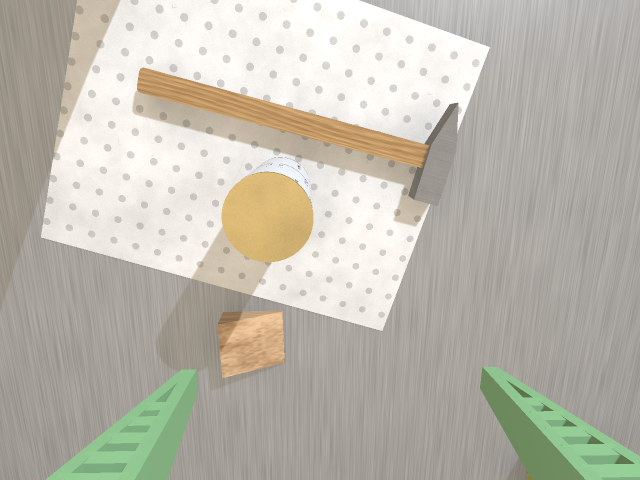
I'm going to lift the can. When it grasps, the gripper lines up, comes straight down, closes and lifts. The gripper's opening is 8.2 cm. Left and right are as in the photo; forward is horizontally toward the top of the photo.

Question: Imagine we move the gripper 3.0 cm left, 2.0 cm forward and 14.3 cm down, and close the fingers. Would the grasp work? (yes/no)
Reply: yes

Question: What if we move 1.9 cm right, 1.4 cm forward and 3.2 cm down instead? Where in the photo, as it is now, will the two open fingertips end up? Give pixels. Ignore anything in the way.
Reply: [272, 291] and [502, 291]

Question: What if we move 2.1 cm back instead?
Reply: [202, 441] and [474, 437]

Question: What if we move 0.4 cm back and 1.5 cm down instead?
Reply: [210, 363] and [461, 361]

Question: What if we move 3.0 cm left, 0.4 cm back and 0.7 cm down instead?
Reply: [102, 380] and [374, 377]
